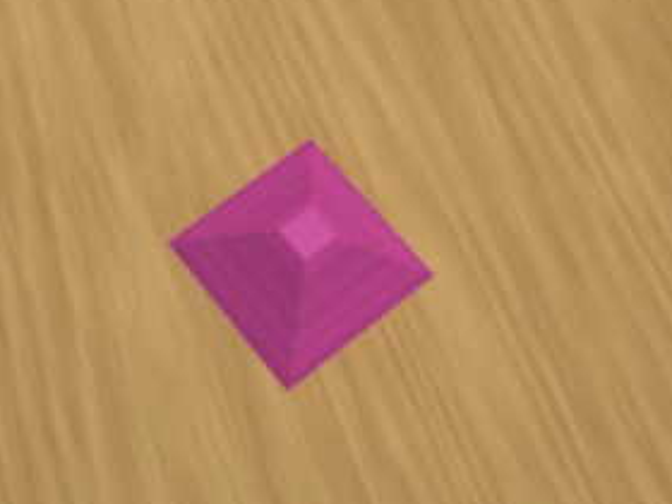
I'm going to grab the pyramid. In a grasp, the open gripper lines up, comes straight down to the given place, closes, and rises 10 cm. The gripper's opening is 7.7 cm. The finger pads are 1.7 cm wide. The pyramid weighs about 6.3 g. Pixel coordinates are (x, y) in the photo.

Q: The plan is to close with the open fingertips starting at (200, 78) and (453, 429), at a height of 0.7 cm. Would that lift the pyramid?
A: No
